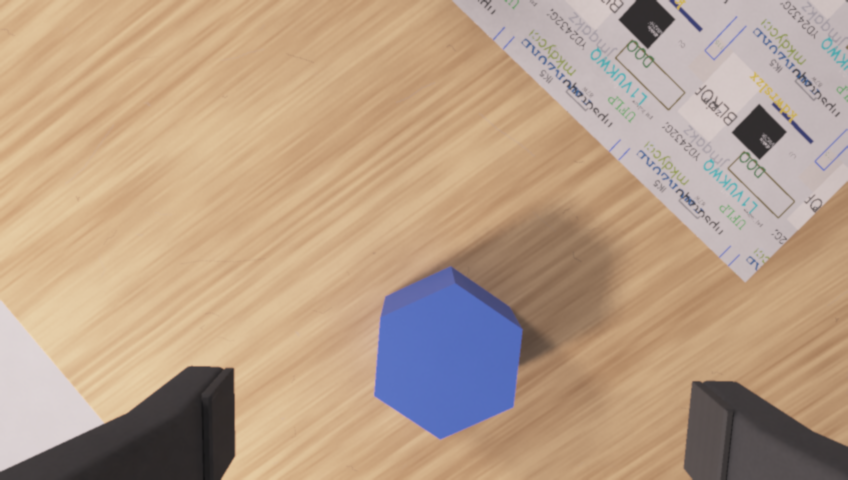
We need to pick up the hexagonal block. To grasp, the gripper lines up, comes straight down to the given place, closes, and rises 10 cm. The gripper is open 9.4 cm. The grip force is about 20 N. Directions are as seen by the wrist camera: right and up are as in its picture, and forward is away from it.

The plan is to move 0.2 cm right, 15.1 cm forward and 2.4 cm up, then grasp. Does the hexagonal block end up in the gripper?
No

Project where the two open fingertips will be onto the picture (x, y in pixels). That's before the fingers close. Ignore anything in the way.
(342, 265) and (551, 271)

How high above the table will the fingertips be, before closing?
2.2 cm
